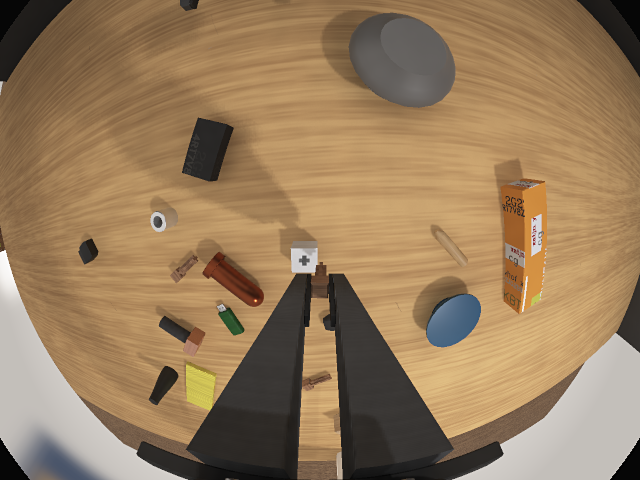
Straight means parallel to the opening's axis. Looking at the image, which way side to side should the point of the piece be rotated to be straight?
Left
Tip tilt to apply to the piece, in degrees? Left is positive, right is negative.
+2.1°
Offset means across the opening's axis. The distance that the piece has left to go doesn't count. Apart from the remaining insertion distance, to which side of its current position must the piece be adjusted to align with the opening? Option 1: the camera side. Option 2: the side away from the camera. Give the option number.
2
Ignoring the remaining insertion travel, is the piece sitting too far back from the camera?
No.
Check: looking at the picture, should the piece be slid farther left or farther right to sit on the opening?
Farther left
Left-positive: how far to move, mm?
12.2 mm
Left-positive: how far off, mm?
-12.2 mm
